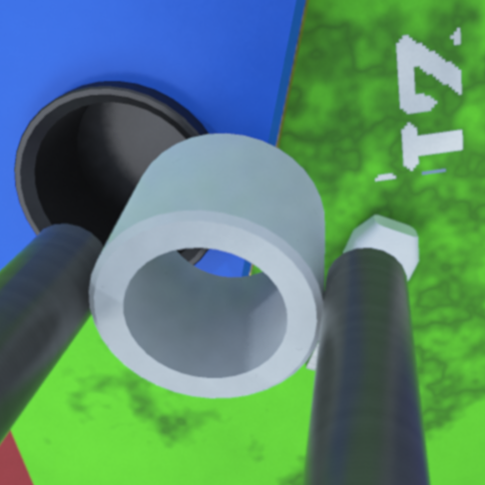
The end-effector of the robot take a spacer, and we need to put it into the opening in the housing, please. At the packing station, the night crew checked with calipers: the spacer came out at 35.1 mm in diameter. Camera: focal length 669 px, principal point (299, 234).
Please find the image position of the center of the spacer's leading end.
(229, 222)
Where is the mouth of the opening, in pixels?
(117, 193)
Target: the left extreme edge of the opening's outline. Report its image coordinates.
(31, 190)
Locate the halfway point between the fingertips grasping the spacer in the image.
(218, 273)
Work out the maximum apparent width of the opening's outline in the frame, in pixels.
185 px
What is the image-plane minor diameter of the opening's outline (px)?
157 px
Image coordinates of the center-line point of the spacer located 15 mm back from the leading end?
(217, 268)
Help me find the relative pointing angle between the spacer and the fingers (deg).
7 deg
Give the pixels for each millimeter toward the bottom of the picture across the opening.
4.7
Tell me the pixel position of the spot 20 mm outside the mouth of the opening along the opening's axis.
(78, 235)
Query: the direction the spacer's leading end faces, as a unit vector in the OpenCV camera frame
[0.04, -0.52, 0.85]
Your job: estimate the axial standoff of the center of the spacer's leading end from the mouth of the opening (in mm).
9.1 mm
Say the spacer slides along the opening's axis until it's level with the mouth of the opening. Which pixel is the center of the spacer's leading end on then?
(237, 203)
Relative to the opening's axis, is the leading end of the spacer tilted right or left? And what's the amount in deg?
Left, 3 deg
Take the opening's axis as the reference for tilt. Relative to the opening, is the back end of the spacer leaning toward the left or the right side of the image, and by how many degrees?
Toward the right side, 3 degrees
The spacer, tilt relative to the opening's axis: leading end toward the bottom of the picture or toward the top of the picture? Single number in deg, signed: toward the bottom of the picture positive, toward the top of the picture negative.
-7
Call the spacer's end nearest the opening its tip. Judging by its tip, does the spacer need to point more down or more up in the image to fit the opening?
down
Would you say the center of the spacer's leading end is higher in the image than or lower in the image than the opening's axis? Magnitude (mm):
Lower, 1.3 mm
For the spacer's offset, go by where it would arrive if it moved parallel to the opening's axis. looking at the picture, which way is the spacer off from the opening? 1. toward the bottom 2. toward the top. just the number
1
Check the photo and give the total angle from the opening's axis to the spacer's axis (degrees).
7 deg
